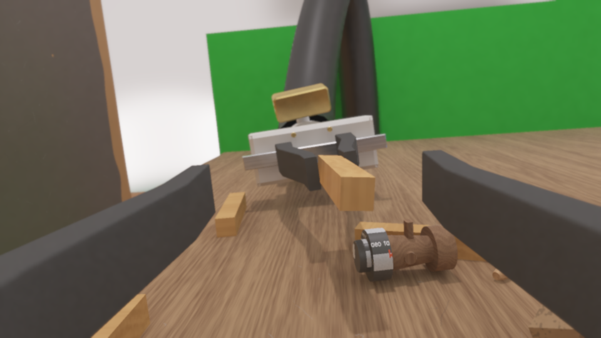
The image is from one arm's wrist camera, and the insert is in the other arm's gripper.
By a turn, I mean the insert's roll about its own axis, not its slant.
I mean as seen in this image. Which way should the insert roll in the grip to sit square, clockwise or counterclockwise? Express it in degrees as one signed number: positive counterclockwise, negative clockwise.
10

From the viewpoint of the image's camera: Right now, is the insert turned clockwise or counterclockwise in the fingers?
Clockwise

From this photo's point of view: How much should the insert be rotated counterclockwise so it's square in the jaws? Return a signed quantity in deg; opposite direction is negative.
10
